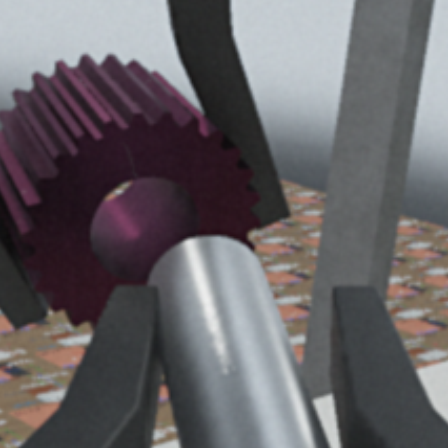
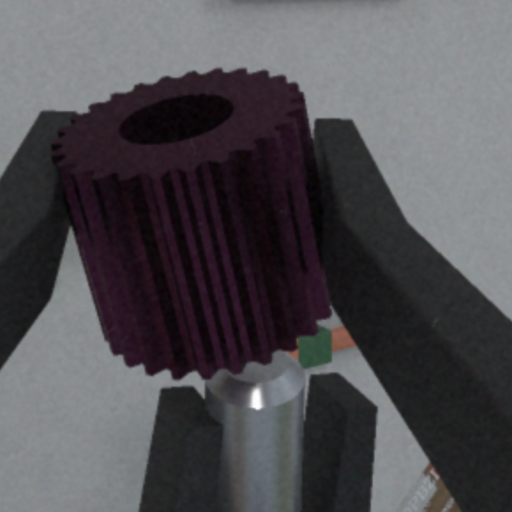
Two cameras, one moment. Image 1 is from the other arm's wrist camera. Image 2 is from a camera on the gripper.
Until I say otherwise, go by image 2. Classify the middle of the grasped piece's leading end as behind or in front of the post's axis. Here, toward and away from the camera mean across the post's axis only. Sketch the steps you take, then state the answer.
Image 2: leading end at (219, 303), post at (254, 361)
Image 1: leading end at (146, 230), post at (203, 278)
Let g be the gap along the axis, d the offset away from image 2's camera, and s the offset to the right in image 2
s ≈ -4.1 mm
In image 2 it looks 6.3 mm out along the axis: 0.8 g + 0.6 d + 0.01 s = 6.3
In image 1 it looks 6.7 mm out along the axis: 0.54 g - 0.83 d + 0.15 s = 6.7
Solving: g = 9.8 mm, d = -2.5 mm
Final answer: in front
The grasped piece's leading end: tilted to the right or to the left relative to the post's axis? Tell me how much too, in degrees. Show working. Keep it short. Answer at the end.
Leading end at (219, 303)
20 mm back along its center line: (182, 144)
If it were straight, that would be at (218, 141)
The difference has a component of 36.7 px to the left
At about 9.53 px/mm, that's 36.7 / 9.53 = 3.9 mm
Its tail end leans asin(3.9 / 20) = 11° that way, so its leading end points to the right
Final answer: right, 11 degrees
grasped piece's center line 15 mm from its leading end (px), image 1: (110, 181)
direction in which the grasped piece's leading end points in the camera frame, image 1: [0.35, 0.41, -0.84]
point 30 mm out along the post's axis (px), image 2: (257, 129)
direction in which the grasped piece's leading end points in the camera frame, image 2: [0.21, 0.90, 0.38]
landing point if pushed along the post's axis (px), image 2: (220, 374)
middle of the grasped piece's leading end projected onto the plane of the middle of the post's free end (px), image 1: (156, 276)
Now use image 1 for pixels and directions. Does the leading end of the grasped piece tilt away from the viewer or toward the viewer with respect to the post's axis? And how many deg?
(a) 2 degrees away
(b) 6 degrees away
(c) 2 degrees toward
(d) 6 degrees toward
c
